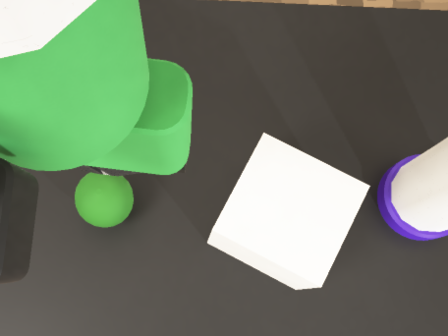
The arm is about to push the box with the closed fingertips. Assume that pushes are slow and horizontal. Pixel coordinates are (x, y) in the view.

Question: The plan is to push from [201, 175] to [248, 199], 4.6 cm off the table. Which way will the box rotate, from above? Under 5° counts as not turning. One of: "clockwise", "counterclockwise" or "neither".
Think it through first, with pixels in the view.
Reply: In the view, it goes mostly right.
The center of mass is at [280, 217].
The push's line passes through the center of mass.
Pushing right, through the center of mass, slides it with almost no turn.
Answer: neither
